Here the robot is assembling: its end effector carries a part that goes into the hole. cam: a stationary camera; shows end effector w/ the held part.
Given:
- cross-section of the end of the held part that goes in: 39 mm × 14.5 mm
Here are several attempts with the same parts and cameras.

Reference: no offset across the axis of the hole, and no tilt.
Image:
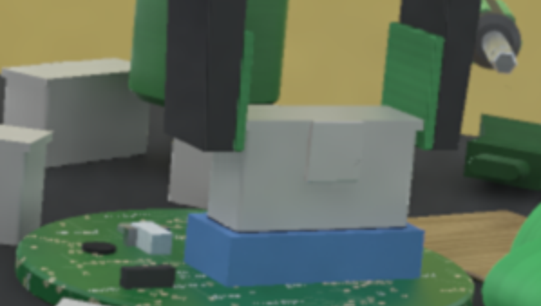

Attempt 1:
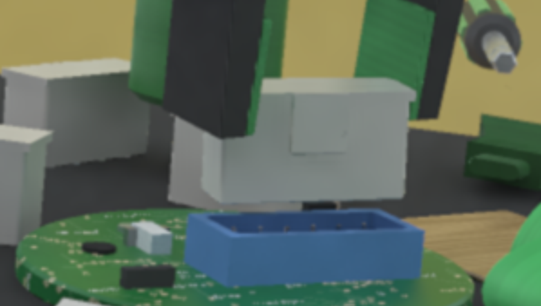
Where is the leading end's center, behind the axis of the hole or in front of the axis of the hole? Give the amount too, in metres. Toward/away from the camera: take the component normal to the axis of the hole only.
behind, 0.003 m
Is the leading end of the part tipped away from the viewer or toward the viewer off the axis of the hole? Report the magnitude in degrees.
away, 1.3°
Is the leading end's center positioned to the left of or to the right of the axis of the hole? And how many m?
left, 0.001 m
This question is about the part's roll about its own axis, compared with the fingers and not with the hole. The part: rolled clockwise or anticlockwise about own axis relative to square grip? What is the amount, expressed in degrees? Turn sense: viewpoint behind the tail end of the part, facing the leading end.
clockwise, 21.8°
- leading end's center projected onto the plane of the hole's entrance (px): (300, 218)
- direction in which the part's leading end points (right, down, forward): [-0.07, 0.98, 0.20]
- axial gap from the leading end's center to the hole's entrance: 0.005 m

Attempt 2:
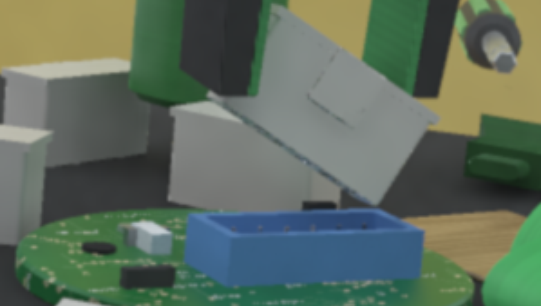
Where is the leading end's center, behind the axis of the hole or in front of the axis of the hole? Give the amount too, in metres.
behind, 0.003 m
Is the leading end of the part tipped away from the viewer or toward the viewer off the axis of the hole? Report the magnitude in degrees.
toward, 15.1°
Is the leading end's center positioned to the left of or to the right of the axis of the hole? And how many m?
left, 0.005 m
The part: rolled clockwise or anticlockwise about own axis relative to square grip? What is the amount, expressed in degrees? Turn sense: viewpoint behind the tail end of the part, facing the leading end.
clockwise, 14.5°
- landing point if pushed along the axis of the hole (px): (285, 217)
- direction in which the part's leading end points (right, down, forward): [-0.54, 0.84, -0.13]
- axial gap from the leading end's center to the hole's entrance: 0.014 m

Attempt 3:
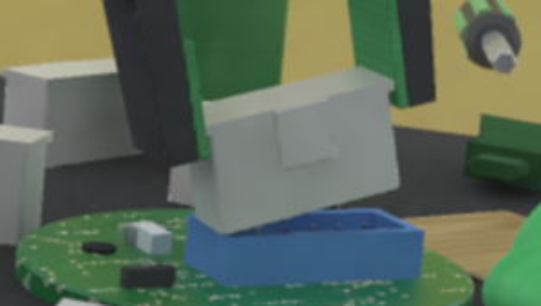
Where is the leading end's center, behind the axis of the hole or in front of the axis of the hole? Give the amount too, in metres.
in front, 0.006 m
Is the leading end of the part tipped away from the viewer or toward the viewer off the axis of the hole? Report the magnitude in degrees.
away, 6.6°
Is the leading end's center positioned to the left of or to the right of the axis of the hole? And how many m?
left, 0.002 m
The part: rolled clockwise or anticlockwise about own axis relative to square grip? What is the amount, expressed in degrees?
0.0°
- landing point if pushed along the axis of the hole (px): (296, 228)
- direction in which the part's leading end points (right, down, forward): [0.09, 0.95, 0.30]
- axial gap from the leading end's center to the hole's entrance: 0.005 m

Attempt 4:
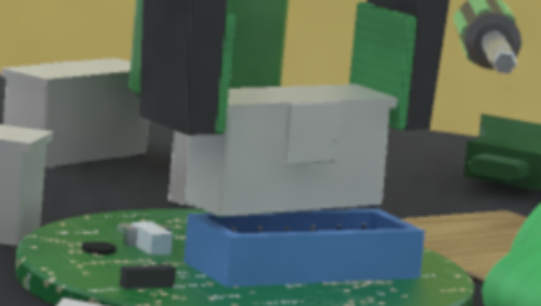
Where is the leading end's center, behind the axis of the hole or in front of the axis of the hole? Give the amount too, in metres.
behind, 0.001 m
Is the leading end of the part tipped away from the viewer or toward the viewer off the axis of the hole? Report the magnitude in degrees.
away, 0.6°
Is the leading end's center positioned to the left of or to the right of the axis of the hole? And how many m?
left, 0.005 m
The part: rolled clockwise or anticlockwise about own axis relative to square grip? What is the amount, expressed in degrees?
0.0°
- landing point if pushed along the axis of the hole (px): (283, 219)
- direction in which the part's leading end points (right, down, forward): [-0.10, 0.98, 0.19]
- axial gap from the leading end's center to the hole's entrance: 0.003 m

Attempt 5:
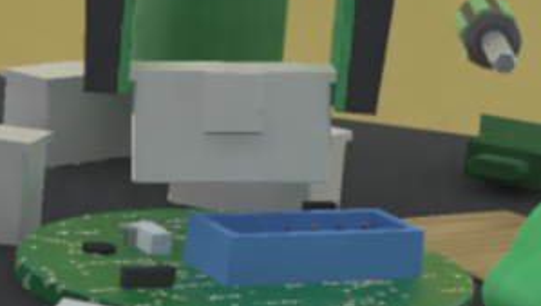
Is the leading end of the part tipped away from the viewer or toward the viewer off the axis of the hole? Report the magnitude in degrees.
toward, 2.0°
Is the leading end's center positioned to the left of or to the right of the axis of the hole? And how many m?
left, 0.016 m
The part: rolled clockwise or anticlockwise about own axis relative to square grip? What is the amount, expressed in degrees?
clockwise, 0.1°
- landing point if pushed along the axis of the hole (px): (227, 213)
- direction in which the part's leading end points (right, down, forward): [-0.03, 0.99, 0.15]
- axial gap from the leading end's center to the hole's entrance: 0.008 m

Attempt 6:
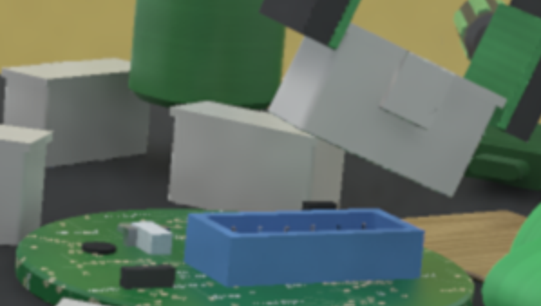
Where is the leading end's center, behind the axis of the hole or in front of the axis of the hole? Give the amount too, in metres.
in front, 0.013 m
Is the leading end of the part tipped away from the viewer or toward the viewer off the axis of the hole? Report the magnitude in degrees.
toward, 7.9°
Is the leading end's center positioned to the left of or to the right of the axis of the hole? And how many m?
right, 0.009 m
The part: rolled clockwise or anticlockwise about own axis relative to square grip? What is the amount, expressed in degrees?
0.0°
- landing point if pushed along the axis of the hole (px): (352, 241)
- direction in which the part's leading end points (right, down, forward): [-0.44, 0.90, 0.00]
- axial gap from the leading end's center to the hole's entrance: 0.017 m

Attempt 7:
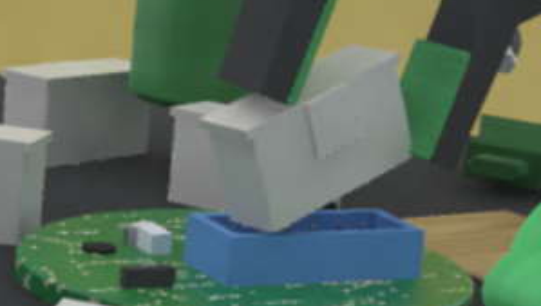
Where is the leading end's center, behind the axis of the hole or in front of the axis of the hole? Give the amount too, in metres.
0.000 m
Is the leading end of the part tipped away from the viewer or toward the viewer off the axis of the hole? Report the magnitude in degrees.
away, 11.8°
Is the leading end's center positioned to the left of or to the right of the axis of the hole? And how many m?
right, 0.003 m
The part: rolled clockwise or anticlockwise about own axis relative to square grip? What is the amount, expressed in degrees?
anticlockwise, 13.0°
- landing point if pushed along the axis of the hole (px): (320, 223)
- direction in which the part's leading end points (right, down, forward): [0.17, 0.91, 0.38]
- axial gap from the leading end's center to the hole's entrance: 0.007 m
